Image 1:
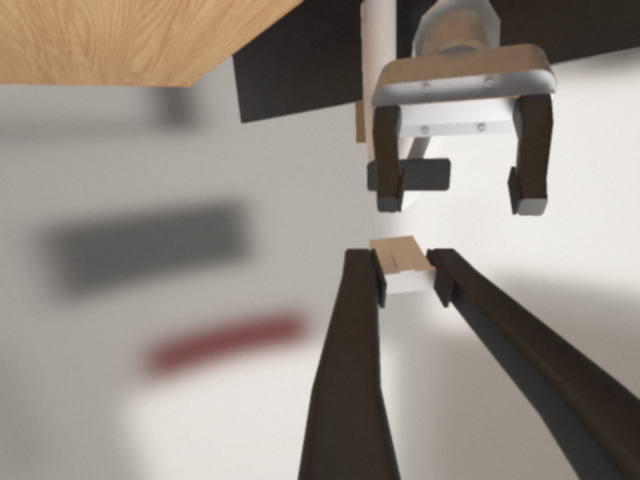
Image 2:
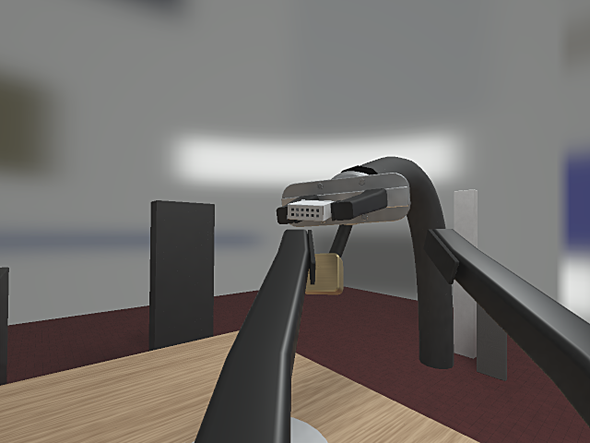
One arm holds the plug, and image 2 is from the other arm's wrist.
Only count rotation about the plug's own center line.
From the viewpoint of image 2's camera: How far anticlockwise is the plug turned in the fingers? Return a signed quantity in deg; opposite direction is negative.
-7
